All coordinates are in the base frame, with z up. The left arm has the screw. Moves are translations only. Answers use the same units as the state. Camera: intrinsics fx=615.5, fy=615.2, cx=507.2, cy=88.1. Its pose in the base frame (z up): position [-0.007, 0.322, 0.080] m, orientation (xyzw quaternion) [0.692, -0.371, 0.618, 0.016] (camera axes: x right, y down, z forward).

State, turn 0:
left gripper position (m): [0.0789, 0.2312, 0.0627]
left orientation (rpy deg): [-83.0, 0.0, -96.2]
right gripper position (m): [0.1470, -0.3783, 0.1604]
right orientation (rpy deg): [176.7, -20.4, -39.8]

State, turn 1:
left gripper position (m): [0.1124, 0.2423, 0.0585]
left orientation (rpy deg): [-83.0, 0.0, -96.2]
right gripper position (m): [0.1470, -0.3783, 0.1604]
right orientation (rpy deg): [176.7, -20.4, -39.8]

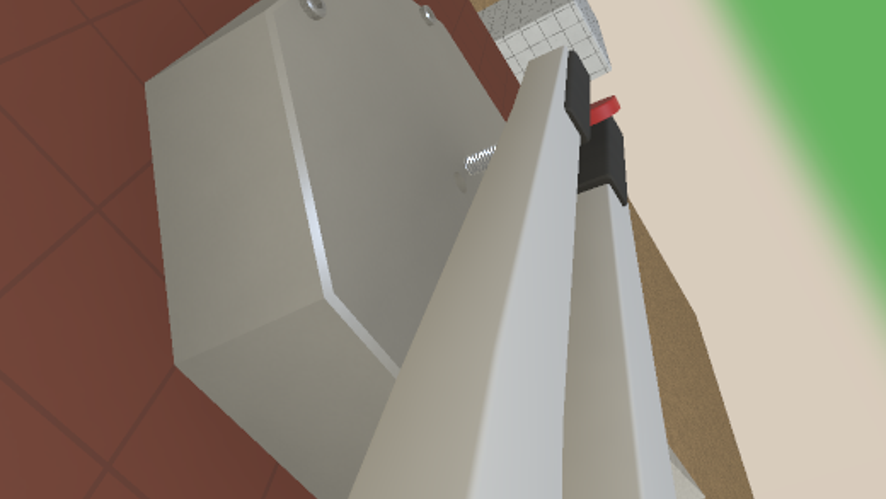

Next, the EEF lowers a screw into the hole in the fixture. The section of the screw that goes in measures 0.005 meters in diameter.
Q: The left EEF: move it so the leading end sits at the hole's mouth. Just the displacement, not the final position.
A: [-0.0051, 0.0004, -0.0018]

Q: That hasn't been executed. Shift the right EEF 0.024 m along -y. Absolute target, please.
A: [0.1470, -0.4023, 0.1604]

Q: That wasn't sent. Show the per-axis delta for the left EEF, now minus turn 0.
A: [0.0335, 0.0111, -0.0042]

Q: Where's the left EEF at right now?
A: [0.1124, 0.2423, 0.0585]

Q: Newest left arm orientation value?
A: [-83.0, 0.0, -96.2]
